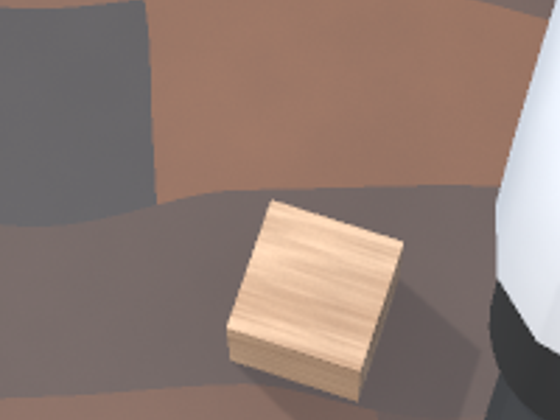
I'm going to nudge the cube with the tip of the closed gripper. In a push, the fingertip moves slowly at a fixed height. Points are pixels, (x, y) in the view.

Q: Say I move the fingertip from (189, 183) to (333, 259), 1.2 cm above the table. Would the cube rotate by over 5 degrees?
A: Yes
